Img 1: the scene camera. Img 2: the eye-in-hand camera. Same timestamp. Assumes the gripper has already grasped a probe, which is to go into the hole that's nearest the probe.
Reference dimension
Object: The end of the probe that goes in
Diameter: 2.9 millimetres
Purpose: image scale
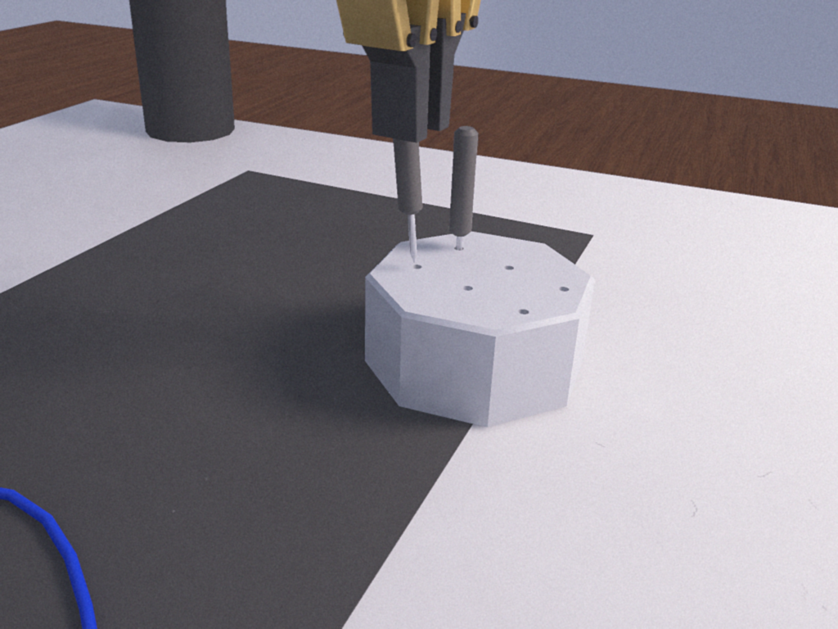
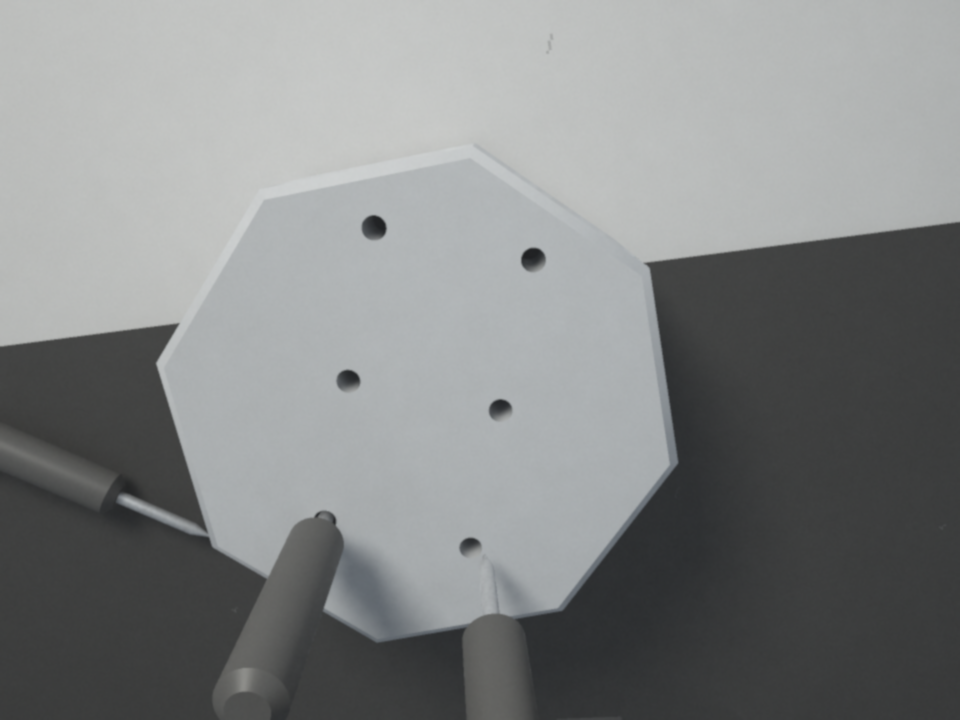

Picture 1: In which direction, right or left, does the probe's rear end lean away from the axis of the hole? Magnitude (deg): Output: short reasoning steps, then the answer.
Tip at (414, 262)
50 mm back along its center line: (406, 148)
If it were straight, that would be at (418, 147)
The difference has a component of 11.7 px left
At about 2.54 px/mm, that's 11.7 / 2.54 = 4.6 mm
Its rear end leans asin(4.6 / 50) = 5° that way, so its tip points right
Final answer: Left, 5 deg

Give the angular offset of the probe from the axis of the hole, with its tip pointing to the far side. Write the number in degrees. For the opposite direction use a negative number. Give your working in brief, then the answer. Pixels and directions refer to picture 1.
If it were straight, the probe would be seen about 65° from end-on
It's seen about 64° from end-on
Its rear end leans 65 - 64 = 1° to the near side, so its tip points to the far side
Final answer: 1

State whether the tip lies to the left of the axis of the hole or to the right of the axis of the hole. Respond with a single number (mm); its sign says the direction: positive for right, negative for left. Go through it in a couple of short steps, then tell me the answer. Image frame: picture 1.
Tip at (414, 262), hole at (417, 266)
Gap along the axis ≈ 3.0 mm
Pushed straight in, it lands at (414, 269)
Its miss has a component of 2.9 px left
Scale that way ≈ 2.34 px/mm
Offset = 2.9 / 2.34 = 1.2 mm
Final answer: -1.2

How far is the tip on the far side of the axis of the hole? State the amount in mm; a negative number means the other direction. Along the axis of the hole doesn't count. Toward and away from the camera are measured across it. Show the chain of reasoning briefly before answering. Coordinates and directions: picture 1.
Picture 1: tip at (414, 262), hole at (417, 266)
Picture 2: tip at (484, 555), hole at (470, 547)
Let g be the gap along the axis, d the offset away from picture 1's camera, and s the offset to the right in picture 1
s ≈ -1.2 mm
In picture 1 it looks 1.7 mm out along the axis: 0.9 g + 0.43 d = 1.7
In picture 2 it looks 2.6 mm across the axis (right is positive): -0.85 d - 0.53 s = 2.6
Solving: g = 3.0 mm, d = -2.3 mm
Final answer: -2.3
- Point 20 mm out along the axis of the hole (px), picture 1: (418, 223)
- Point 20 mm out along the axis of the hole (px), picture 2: (469, 604)
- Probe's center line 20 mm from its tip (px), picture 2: (491, 620)
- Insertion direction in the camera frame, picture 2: [0.00, -0.26, 0.97]
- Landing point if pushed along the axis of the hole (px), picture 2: (484, 547)

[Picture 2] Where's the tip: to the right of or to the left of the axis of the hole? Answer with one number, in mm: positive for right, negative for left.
2.6

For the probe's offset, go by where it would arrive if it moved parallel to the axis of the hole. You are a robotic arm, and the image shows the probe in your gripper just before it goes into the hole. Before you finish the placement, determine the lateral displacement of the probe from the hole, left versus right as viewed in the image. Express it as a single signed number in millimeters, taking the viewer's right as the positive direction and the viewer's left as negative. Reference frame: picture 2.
+2.6 mm
